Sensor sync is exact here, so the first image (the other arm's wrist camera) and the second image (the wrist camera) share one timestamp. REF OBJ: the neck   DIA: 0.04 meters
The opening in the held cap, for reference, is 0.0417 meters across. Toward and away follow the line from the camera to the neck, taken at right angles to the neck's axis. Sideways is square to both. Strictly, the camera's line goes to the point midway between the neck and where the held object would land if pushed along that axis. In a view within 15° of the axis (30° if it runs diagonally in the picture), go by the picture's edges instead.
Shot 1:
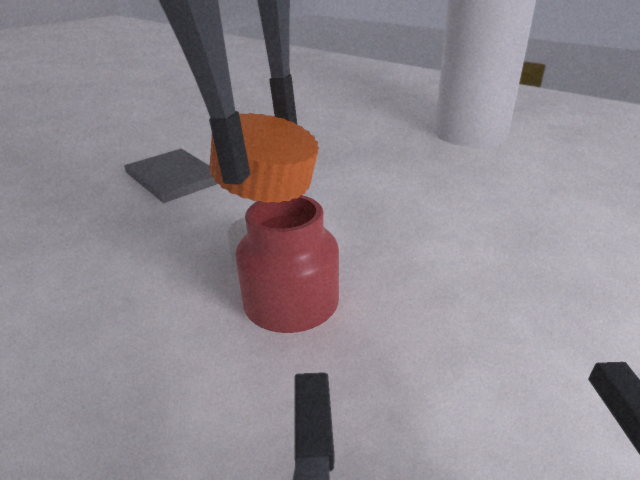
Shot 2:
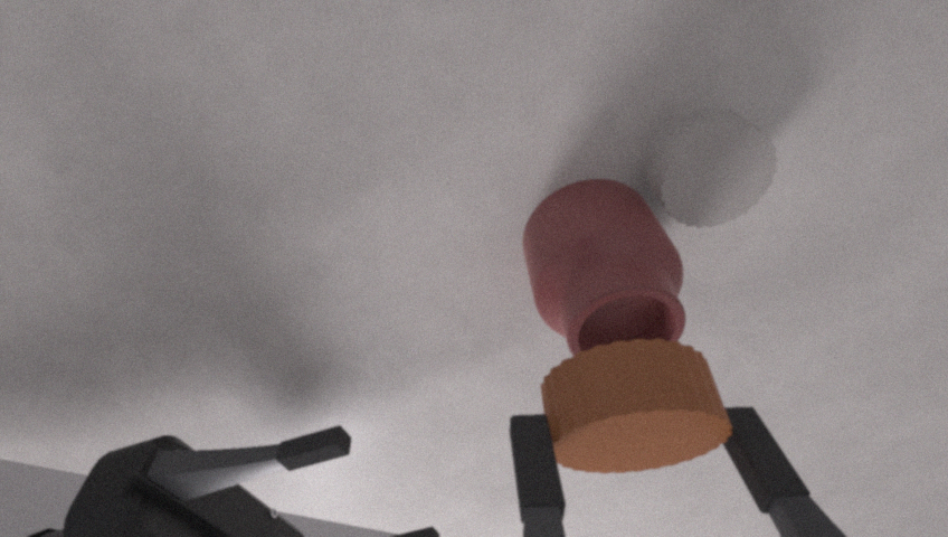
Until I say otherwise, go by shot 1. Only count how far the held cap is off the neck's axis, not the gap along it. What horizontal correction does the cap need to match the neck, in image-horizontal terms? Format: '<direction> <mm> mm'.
right 9 mm

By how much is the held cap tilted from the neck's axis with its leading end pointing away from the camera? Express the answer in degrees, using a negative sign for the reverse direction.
6

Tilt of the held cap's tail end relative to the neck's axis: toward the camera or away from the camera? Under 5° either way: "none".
toward

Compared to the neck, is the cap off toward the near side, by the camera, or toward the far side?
Toward the near side, 7 mm.

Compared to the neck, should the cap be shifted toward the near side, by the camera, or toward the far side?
Toward the far side, 7 mm.

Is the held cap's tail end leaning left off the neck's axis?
no

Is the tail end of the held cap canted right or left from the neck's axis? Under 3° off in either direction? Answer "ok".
right

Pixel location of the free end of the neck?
(284, 211)

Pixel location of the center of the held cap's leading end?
(261, 173)

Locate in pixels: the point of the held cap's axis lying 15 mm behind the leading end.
(265, 144)

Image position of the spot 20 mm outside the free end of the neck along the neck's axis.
(281, 175)

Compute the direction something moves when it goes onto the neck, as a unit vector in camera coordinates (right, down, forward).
[0.02, 0.83, 0.56]

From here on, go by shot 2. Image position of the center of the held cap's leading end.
(621, 381)

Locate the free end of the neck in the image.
(626, 333)

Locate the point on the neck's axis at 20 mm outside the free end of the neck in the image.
(645, 379)

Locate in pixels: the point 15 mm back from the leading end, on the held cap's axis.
(634, 432)

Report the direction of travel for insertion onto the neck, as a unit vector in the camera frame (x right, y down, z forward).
[-0.05, -0.60, 0.80]

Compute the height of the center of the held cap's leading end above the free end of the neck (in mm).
25 mm

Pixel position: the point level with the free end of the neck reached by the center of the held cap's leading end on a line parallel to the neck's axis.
(600, 321)

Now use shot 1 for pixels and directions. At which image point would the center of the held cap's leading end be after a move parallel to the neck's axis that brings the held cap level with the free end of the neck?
(266, 219)

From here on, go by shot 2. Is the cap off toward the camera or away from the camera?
toward the camera

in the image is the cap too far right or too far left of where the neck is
too far left

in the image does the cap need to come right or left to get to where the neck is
right
